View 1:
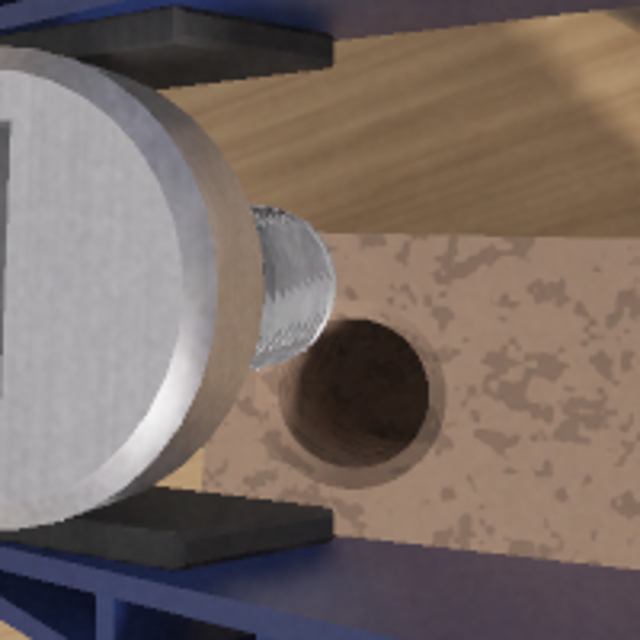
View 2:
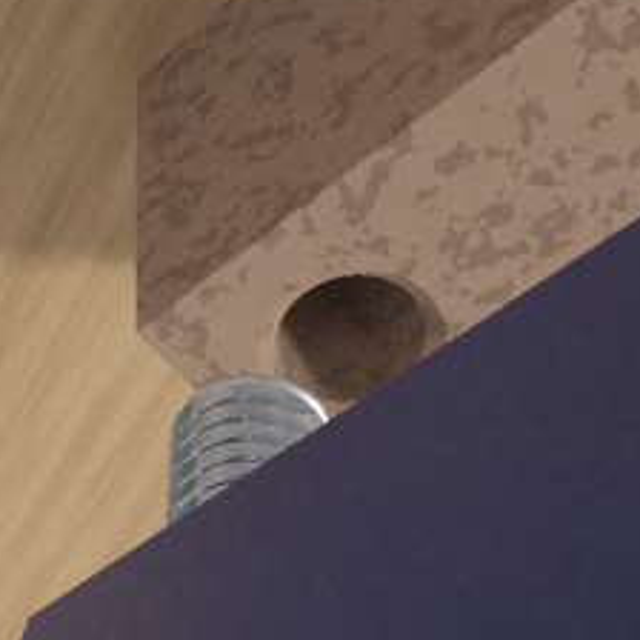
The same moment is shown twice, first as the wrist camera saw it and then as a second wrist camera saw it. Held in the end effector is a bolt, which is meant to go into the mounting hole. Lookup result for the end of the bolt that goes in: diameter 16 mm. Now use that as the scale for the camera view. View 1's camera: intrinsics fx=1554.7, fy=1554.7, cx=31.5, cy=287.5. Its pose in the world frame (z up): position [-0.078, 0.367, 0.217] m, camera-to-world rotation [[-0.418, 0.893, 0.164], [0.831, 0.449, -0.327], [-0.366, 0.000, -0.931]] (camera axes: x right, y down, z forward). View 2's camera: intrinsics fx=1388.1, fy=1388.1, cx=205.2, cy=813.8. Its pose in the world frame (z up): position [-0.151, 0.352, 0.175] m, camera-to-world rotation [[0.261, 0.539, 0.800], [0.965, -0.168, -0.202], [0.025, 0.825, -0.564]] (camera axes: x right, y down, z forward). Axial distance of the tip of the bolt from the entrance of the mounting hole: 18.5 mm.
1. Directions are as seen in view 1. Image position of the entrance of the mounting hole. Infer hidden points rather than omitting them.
(348, 394)
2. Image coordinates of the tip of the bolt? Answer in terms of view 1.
(258, 285)
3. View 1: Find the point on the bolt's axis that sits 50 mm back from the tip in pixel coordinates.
(41, 287)
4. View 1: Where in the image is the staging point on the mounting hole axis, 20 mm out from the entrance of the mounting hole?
(311, 407)
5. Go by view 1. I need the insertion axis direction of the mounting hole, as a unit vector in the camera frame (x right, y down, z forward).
[0.37, 0.00, 0.93]
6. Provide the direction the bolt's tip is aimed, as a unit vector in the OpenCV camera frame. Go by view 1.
[0.43, 0.00, 0.90]
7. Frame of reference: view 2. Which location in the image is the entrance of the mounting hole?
(352, 353)
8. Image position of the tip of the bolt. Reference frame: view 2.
(251, 434)
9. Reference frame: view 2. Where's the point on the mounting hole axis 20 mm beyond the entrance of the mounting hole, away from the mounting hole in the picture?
(369, 481)
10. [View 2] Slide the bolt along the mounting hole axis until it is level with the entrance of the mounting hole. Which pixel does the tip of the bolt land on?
(243, 315)
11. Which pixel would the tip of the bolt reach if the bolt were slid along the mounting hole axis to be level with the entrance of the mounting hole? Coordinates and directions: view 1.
(298, 286)
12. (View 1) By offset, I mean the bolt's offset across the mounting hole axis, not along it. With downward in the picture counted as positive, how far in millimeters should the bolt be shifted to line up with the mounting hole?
+11.5 mm
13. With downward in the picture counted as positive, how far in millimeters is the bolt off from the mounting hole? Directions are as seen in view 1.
-11.5 mm
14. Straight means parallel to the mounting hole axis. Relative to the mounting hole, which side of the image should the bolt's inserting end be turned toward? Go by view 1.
Left
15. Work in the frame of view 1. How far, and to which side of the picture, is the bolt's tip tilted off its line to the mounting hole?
4° to the right
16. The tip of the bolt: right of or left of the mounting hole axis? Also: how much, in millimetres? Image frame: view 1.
Left, 5.4 mm
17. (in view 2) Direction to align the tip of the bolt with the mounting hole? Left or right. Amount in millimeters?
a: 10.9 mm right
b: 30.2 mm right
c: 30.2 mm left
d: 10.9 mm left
a
